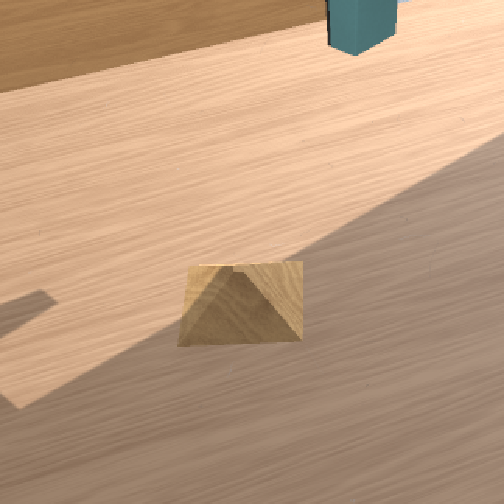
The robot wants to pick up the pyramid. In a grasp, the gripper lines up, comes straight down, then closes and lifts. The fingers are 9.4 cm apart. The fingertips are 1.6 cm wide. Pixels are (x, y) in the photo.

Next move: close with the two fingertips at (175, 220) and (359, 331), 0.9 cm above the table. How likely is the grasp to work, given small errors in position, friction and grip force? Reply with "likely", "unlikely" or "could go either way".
unlikely
